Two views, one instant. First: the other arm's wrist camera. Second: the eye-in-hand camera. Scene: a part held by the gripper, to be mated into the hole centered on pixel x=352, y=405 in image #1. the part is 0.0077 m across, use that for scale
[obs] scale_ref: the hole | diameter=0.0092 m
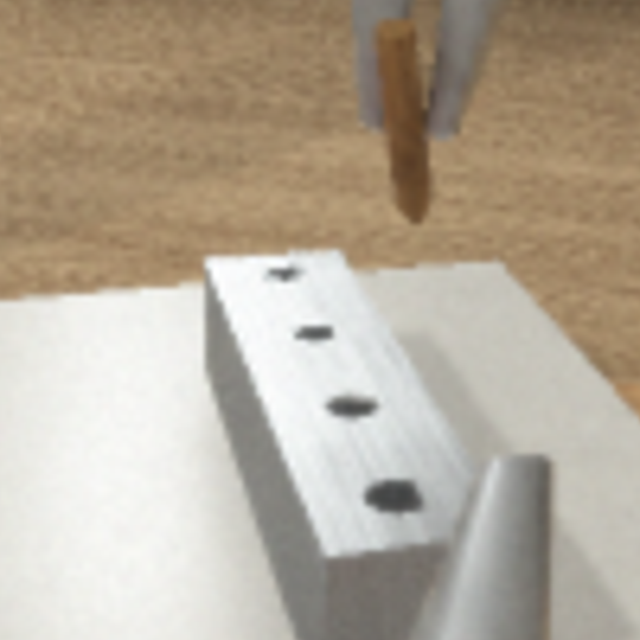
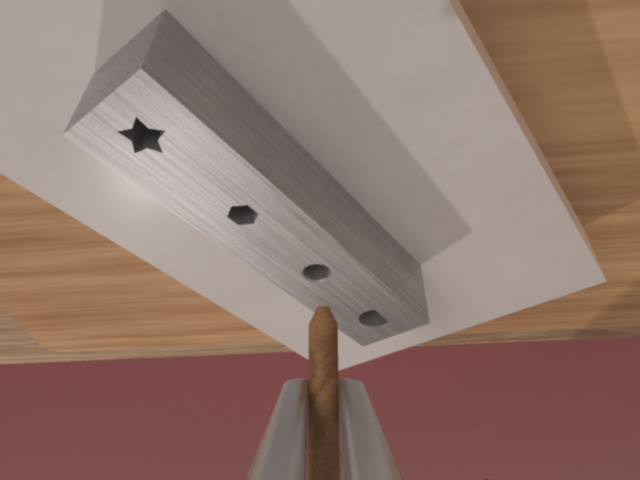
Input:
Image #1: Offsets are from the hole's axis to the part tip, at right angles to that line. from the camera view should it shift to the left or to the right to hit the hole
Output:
to the left
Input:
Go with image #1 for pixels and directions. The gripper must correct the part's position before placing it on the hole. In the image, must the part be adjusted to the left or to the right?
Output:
To the left
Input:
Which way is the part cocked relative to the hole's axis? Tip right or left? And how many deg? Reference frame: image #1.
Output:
7 deg right
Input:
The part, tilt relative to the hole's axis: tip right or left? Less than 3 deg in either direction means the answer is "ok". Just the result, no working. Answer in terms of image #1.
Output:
right
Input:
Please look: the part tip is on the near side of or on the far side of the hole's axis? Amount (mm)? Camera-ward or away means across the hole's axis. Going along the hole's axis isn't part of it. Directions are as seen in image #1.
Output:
21.7 mm to the far side
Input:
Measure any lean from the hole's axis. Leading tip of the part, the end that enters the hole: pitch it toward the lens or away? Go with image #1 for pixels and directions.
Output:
Toward the lens
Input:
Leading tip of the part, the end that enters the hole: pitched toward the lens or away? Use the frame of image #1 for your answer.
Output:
Away
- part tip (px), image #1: [416, 220]
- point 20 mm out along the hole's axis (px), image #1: [354, 304]
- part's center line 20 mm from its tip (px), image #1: [406, 135]
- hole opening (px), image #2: [316, 273]
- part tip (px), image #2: [323, 307]
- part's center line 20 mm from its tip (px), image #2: [323, 385]
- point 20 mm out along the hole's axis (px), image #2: [316, 324]
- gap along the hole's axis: 29.2 mm
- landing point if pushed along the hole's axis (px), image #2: [322, 225]
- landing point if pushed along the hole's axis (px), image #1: [412, 359]
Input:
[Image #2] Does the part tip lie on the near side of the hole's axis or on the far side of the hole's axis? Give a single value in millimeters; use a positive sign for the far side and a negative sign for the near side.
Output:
-24.4
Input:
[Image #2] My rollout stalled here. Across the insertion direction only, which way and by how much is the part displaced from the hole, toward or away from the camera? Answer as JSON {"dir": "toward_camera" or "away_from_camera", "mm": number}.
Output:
{"dir": "toward_camera", "mm": 24.4}
